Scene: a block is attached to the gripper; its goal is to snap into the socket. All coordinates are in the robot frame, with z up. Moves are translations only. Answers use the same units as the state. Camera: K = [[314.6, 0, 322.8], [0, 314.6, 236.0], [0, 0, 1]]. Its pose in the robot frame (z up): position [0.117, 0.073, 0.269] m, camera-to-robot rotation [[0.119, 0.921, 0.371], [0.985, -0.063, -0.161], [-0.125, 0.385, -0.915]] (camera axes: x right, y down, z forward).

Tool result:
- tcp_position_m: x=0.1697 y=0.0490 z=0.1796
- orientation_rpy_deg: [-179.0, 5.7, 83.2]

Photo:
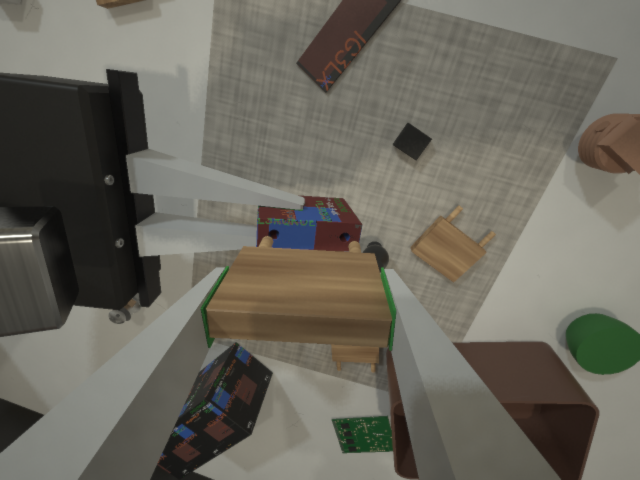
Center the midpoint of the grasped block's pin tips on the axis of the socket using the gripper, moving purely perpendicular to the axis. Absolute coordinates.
x=0.1789 y=0.0507 z=0.1784
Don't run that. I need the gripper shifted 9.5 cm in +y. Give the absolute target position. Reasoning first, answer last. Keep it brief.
Now at x=0.1697 y=0.0490 z=0.1796
Move by x=0.0000 y=0.0950 z=0.0000
x: 0.1697 + 0.0000 = 0.1697
y: 0.0490 + 0.0950 = 0.1440
z: 0.1796 + 0.0000 = 0.1796
=> x=0.1697 y=0.1440 z=0.1796
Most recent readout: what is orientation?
[-179.0, 5.7, 83.2]
